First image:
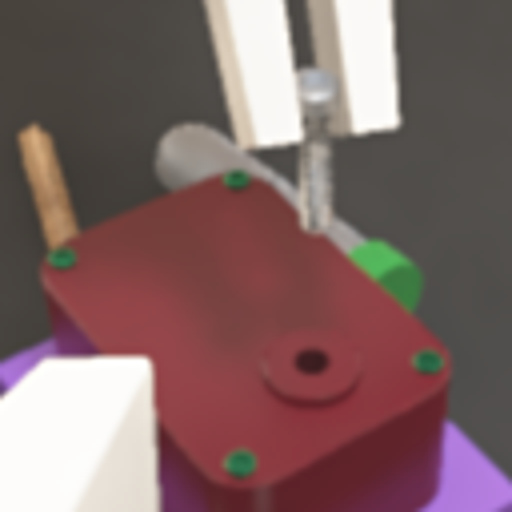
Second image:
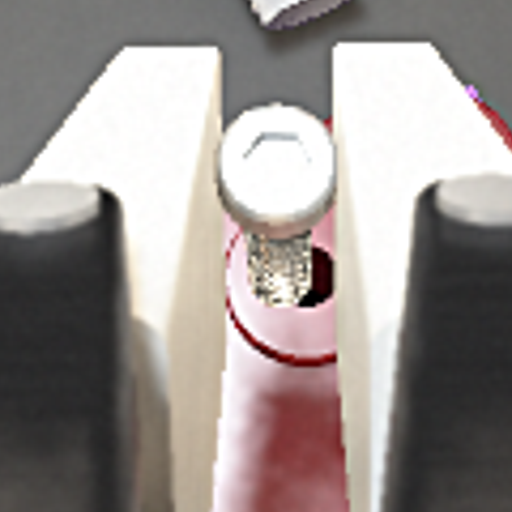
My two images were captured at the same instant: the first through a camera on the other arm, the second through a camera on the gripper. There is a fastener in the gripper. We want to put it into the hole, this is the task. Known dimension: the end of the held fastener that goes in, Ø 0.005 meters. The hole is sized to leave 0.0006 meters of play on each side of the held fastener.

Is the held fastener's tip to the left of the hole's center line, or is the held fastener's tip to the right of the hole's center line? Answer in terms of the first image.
Right
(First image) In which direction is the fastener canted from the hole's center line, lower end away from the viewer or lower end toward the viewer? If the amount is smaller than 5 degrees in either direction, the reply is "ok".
ok
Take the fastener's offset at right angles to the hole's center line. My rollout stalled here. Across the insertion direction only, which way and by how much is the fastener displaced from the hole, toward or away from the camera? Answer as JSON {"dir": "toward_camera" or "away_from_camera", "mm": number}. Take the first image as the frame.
{"dir": "away_from_camera", "mm": 7}
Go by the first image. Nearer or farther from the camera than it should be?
farther
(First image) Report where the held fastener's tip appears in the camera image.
[316, 222]
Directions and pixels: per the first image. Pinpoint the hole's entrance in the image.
[311, 361]
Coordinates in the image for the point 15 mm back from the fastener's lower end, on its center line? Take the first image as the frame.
[315, 148]
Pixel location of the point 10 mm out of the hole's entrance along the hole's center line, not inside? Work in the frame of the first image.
[310, 319]
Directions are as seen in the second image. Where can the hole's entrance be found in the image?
[306, 275]
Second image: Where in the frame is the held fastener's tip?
[279, 278]
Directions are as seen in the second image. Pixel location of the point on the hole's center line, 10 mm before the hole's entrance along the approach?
[308, 246]
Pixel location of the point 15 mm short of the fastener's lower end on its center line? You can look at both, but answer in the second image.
[278, 221]
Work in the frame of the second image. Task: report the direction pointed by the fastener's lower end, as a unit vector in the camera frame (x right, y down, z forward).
[0.02, 0.42, 0.91]
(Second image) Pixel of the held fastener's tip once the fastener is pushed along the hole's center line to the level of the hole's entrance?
[280, 345]
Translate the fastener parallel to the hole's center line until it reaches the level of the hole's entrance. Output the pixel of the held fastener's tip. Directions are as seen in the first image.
[317, 330]
